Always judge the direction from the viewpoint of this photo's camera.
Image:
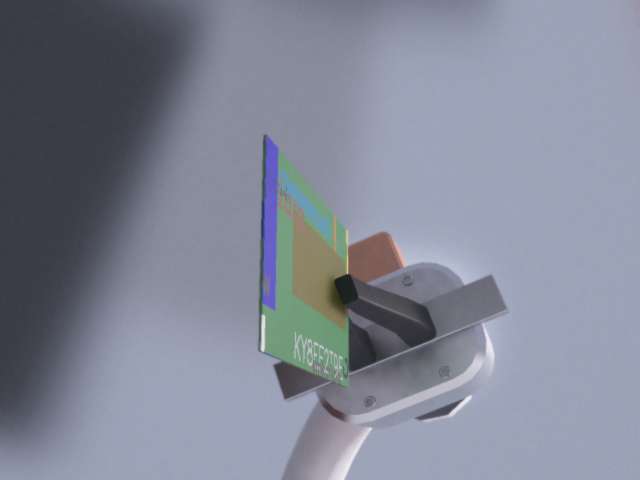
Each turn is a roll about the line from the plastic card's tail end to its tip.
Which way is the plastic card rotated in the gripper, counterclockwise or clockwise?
clockwise
